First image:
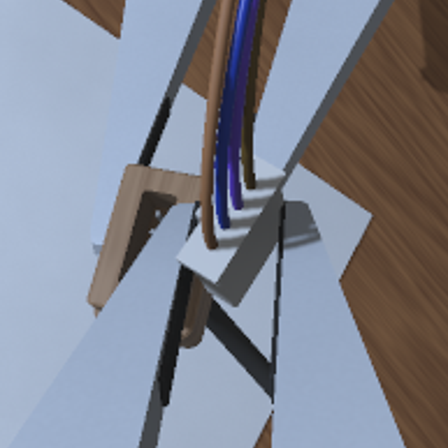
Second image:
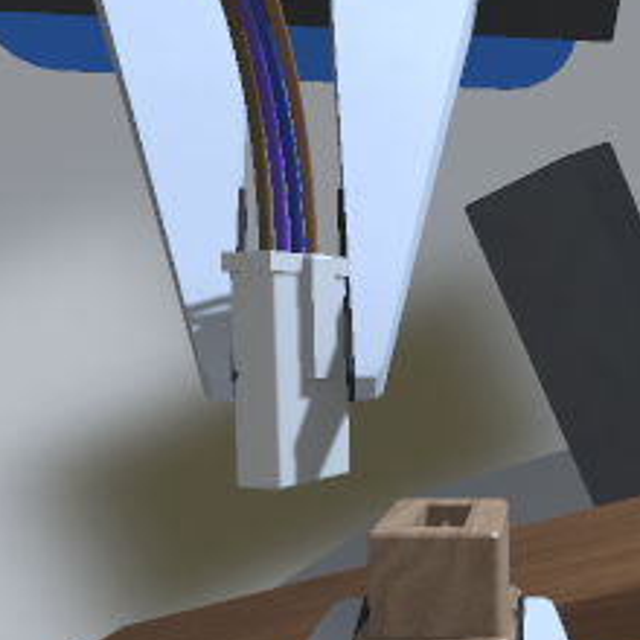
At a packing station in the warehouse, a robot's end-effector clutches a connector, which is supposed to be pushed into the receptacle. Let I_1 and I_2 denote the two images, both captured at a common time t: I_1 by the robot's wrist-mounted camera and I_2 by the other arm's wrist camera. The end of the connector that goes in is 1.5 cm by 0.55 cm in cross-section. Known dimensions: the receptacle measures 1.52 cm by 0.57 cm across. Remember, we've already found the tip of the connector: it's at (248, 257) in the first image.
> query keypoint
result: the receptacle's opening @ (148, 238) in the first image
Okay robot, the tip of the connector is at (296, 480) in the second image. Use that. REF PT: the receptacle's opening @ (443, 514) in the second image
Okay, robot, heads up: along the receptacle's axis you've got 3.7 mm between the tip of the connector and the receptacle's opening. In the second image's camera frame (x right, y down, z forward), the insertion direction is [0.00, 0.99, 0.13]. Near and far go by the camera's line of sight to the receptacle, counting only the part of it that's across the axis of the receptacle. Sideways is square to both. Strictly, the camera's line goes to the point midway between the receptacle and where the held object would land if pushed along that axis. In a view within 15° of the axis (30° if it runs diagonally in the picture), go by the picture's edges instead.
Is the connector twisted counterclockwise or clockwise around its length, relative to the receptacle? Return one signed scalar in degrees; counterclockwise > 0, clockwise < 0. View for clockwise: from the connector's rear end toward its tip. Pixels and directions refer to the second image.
-20
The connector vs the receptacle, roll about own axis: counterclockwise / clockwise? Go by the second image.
Clockwise
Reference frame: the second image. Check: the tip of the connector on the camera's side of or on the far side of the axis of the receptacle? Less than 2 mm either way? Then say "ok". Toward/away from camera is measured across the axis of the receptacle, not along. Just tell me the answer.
Far side
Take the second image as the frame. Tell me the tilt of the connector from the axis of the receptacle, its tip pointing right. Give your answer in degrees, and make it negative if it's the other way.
0
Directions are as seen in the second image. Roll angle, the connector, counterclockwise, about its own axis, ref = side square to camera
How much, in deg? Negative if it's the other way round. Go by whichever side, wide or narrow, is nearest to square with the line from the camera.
-33
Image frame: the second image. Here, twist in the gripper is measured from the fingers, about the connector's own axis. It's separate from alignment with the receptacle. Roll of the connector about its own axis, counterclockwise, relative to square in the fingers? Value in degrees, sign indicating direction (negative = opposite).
-32
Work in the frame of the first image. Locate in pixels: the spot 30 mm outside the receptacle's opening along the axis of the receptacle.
(104, 183)
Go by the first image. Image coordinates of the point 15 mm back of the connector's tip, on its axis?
(239, 233)
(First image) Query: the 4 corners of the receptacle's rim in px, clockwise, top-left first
(143, 189), (178, 195), (153, 289), (117, 282)
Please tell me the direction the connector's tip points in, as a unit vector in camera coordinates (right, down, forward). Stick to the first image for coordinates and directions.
[-0.01, 0.39, 0.92]
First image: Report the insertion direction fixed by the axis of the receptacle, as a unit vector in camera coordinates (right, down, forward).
[-0.01, 0.39, 0.92]
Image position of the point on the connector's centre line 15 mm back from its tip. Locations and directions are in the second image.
(292, 346)
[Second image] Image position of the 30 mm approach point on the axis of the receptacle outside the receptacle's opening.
(440, 242)
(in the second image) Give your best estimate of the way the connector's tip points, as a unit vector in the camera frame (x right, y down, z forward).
[0.00, 0.99, 0.13]
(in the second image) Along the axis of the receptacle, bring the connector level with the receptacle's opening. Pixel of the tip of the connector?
(297, 513)
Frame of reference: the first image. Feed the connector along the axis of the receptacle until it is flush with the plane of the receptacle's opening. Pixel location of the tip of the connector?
(250, 262)
